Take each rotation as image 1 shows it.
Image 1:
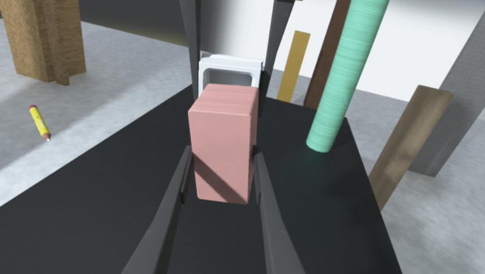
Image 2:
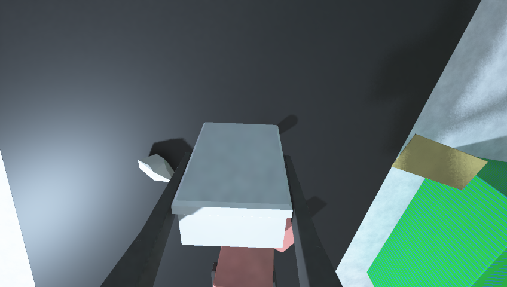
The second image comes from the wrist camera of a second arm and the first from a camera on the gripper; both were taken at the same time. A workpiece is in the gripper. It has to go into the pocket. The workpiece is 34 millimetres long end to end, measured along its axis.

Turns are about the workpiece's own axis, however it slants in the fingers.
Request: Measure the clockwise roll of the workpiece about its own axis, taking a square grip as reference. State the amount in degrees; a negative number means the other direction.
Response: -1
